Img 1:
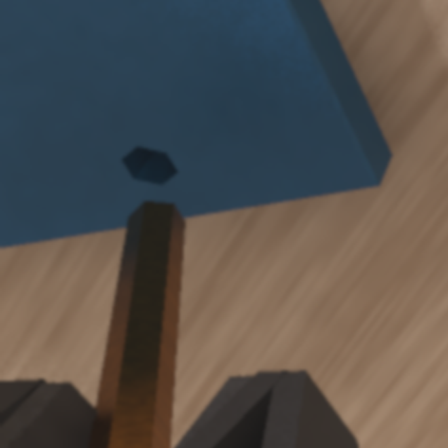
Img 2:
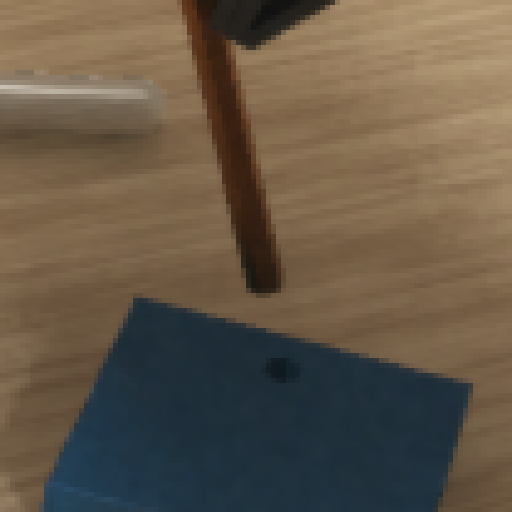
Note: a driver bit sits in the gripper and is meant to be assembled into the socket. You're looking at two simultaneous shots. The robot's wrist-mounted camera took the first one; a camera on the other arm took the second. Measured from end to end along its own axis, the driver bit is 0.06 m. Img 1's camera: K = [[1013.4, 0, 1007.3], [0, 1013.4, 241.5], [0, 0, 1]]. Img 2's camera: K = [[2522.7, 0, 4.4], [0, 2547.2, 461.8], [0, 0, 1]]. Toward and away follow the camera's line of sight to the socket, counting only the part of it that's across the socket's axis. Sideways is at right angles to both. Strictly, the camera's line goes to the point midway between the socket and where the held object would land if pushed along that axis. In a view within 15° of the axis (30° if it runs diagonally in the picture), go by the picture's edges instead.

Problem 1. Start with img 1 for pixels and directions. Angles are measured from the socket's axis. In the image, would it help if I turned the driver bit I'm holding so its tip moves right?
Yes

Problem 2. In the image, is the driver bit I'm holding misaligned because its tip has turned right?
No

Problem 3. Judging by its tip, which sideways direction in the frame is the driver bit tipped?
Left

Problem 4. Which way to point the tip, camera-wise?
Toward the camera.

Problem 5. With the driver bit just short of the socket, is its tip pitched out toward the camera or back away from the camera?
Back away from the camera

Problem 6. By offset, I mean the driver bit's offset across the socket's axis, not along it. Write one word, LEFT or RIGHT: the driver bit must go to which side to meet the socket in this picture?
LEFT
